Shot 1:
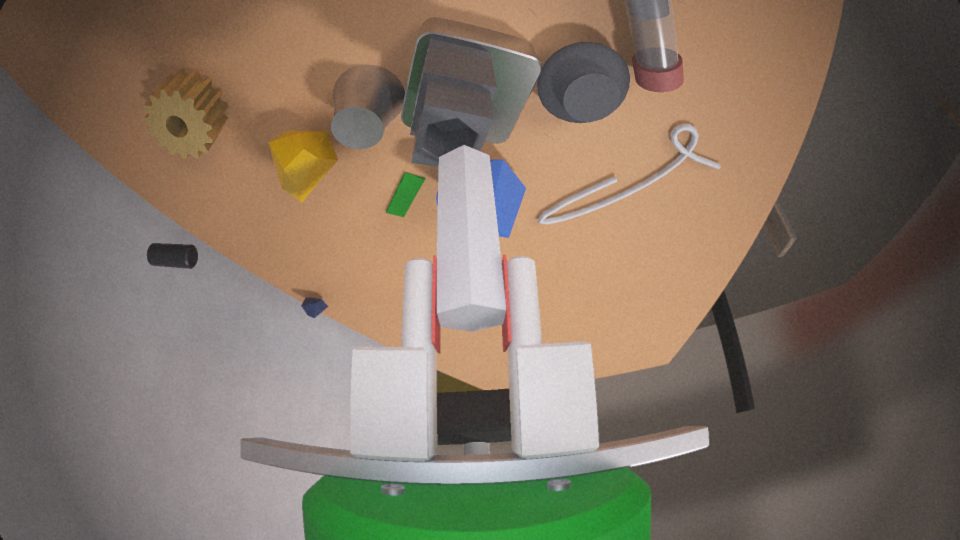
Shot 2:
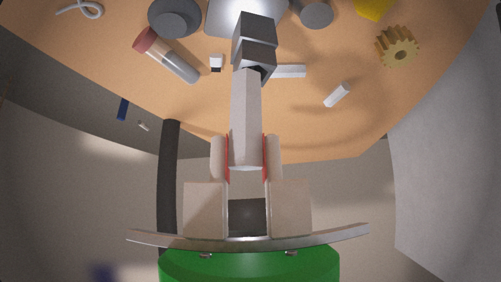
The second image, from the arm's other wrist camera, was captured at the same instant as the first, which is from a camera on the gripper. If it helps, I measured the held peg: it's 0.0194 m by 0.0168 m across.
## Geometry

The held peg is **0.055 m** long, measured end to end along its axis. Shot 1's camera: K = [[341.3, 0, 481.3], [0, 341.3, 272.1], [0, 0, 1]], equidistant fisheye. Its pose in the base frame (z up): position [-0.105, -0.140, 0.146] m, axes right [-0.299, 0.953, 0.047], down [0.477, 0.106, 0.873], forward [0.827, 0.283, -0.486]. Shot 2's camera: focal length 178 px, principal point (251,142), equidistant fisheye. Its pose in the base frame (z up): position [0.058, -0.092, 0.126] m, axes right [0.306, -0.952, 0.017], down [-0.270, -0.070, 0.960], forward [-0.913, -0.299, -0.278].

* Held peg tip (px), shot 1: (464,166)
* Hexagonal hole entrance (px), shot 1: (449,141)
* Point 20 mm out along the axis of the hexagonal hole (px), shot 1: (449,182)
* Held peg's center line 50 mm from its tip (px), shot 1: (470,300)
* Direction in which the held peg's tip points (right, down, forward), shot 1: [-0.06, -0.87, 0.49]
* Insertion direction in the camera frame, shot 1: [-0.05, -0.87, 0.49]
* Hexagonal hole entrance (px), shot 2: (253,74)
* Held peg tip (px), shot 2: (246,77)
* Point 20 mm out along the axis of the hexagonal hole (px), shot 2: (254,100)
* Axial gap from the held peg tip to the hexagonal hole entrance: 7 mm
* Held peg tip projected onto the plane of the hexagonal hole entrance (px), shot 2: (246,69)
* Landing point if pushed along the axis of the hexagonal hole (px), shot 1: (464,153)
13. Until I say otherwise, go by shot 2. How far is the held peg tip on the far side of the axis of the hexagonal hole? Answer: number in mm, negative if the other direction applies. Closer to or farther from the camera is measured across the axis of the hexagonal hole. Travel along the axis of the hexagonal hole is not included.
-6
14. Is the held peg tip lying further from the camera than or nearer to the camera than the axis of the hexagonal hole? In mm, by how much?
Nearer, 6 mm
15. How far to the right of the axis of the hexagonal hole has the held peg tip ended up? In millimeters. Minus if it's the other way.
-5
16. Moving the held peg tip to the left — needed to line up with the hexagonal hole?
No
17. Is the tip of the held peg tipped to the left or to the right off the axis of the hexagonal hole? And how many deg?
Right, 1°
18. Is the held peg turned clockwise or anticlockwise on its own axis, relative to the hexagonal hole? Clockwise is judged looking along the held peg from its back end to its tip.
Anticlockwise
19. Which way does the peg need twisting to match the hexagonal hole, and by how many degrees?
Clockwise, 16°
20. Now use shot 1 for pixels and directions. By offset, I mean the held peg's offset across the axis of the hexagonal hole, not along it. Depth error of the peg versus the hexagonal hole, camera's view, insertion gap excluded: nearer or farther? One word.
farther
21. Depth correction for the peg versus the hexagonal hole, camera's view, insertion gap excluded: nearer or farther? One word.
nearer
